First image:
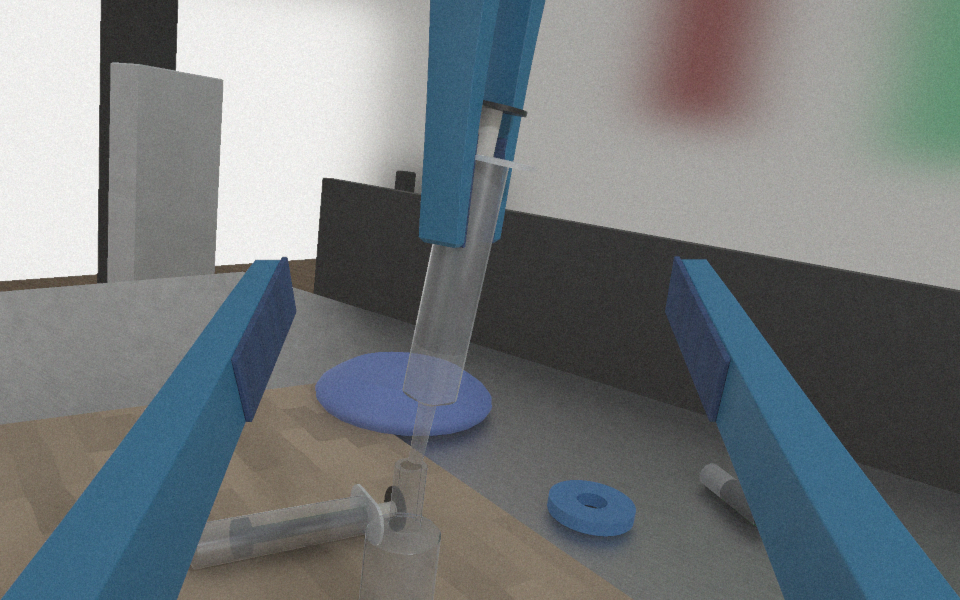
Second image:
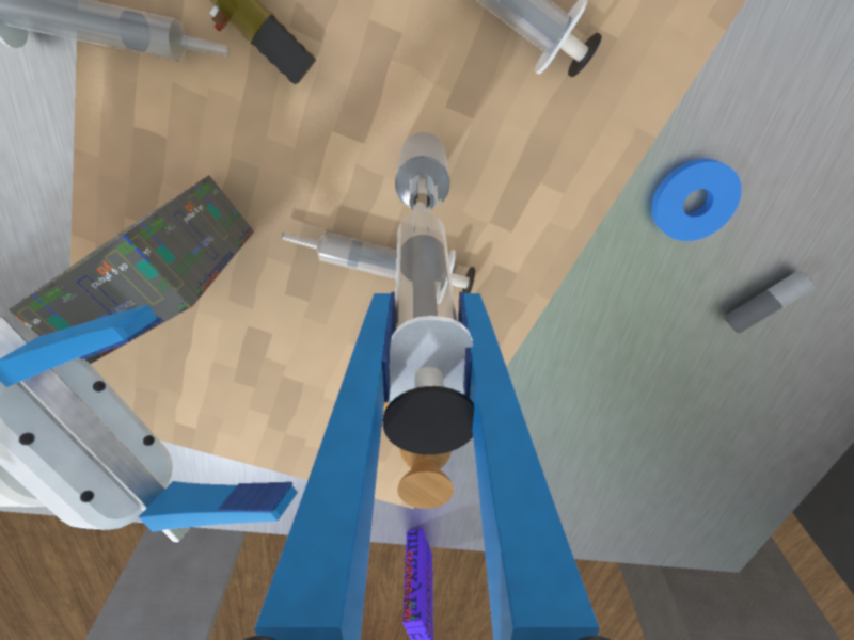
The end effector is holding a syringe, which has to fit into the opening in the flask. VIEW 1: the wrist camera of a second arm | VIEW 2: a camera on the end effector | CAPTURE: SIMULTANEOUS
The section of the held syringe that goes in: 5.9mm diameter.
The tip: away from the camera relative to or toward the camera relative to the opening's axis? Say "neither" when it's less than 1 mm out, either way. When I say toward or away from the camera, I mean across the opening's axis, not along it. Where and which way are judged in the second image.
Away

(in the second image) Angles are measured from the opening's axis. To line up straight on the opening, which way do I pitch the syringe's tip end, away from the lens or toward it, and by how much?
Away from the lens, 5°

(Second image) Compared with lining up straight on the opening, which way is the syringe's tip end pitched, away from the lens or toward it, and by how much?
Toward the lens, 5°

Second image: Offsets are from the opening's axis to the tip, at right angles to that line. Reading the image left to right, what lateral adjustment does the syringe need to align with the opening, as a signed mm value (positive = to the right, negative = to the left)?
+1 mm

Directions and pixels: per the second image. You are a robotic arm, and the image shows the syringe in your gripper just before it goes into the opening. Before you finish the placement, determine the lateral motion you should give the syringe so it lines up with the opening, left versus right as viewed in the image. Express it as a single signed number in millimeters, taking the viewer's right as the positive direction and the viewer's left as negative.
+1 mm

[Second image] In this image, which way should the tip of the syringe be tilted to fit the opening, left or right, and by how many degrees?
Right, 2 degrees
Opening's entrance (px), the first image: [411, 465]
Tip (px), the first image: [415, 460]
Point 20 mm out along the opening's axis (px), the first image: [417, 408]
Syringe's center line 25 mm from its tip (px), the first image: [430, 390]
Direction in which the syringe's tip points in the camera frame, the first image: [-0.22, 0.95, 0.21]
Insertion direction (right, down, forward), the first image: [-0.12, 0.97, 0.21]
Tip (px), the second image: [420, 207]
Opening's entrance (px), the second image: [421, 201]
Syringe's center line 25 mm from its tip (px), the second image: [421, 235]
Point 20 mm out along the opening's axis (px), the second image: [421, 218]
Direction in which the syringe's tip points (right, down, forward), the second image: [-0.03, -0.60, 0.80]
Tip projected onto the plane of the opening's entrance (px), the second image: [420, 205]
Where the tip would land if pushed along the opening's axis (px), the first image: [414, 467]

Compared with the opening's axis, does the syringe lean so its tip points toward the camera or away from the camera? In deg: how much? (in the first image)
Away, 1°

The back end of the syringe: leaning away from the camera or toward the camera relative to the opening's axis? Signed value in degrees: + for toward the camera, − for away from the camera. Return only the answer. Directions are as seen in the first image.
1

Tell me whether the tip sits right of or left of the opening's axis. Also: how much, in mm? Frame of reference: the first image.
Right, 1 mm

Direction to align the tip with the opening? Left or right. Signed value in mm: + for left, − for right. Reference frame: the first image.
1
